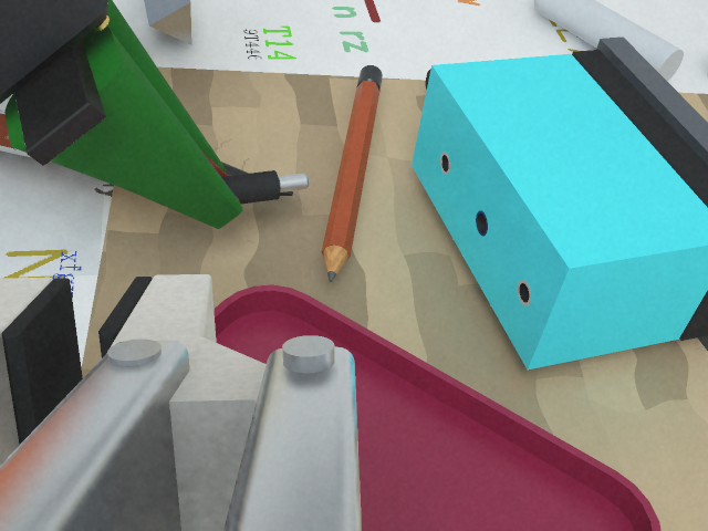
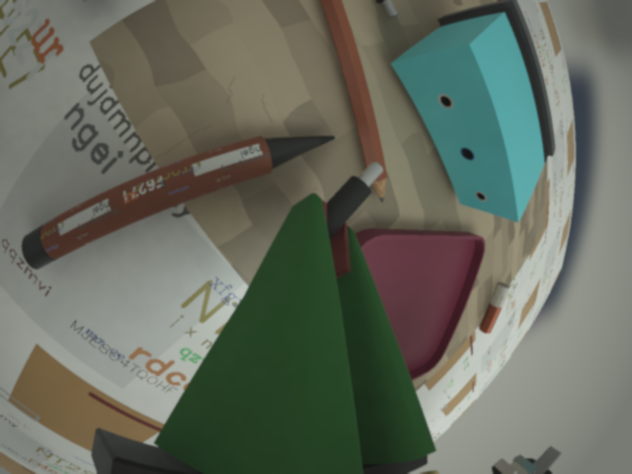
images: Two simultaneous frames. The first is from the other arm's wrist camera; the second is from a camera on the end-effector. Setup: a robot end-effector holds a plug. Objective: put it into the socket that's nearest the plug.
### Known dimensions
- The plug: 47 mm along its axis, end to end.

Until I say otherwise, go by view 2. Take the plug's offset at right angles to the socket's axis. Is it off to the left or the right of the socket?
left
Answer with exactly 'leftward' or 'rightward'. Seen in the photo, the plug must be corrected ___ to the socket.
rightward
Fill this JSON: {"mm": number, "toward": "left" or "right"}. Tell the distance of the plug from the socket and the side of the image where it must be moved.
{"mm": 2.9, "toward": "right"}
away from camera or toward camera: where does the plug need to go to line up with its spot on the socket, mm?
toward camera, 0.8 mm
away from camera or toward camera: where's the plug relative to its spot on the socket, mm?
away from camera, 0.8 mm
